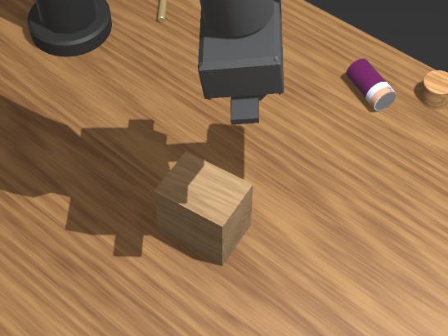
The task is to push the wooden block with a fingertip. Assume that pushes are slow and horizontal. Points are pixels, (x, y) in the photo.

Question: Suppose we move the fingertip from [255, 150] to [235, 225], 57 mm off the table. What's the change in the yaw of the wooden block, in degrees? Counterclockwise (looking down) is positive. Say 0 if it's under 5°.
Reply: -49
